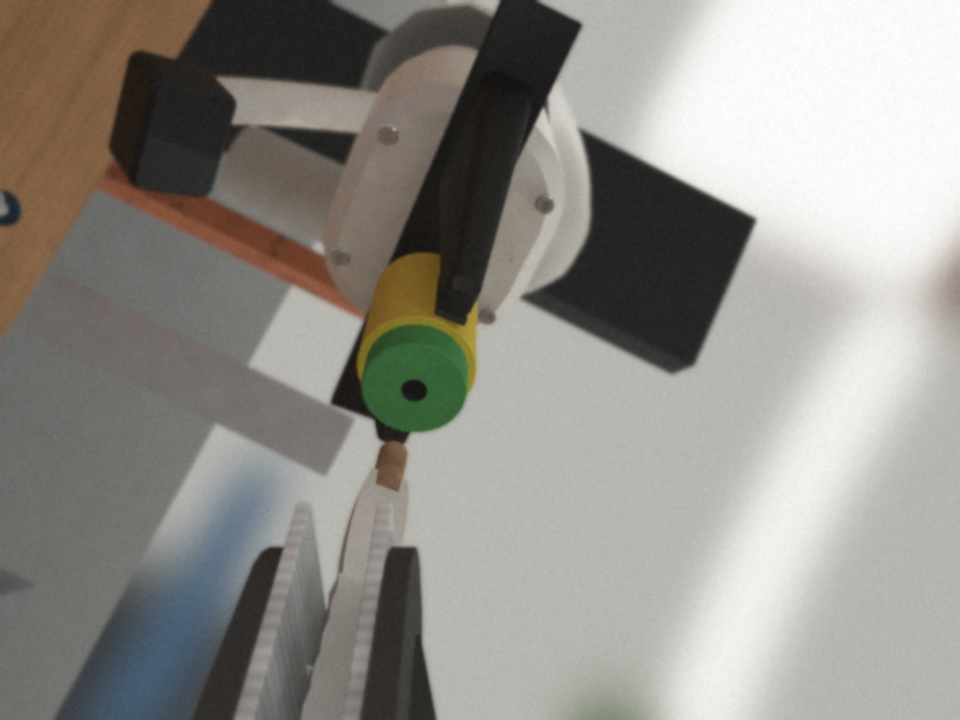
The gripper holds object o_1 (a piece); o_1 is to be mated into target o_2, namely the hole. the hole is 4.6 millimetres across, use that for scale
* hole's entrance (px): (414, 390)
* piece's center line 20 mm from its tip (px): (369, 556)
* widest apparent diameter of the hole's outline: 27 px
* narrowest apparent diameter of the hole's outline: 22 px
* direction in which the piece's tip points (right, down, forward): [0.05, -0.51, 0.86]
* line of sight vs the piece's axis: 38.4°
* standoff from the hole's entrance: 27.0 mm
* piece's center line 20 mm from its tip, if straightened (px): (378, 556)
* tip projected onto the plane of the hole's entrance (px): (408, 353)

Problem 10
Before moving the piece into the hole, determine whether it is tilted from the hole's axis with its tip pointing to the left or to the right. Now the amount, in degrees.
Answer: 3.0° right

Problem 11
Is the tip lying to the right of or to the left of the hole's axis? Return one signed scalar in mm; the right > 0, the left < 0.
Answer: -1.8

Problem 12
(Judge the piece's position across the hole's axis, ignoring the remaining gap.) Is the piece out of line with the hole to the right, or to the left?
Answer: left

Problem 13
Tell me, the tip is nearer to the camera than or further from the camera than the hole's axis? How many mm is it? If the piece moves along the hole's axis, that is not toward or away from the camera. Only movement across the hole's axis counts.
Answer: 7.1 mm nearer
